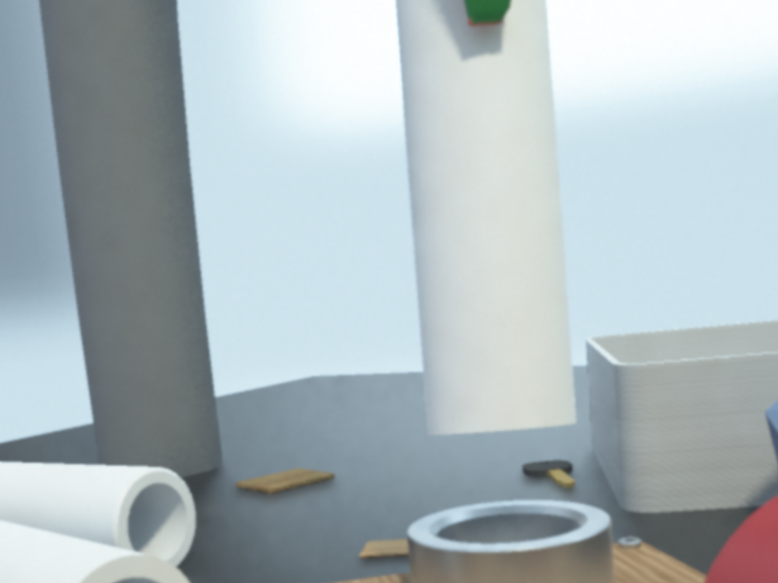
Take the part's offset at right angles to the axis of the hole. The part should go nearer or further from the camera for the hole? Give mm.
Further, 9 mm.
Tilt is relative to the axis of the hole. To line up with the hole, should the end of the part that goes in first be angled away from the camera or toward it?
away
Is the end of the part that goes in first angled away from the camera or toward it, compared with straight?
toward
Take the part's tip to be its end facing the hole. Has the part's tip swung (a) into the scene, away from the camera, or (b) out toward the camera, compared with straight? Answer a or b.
b
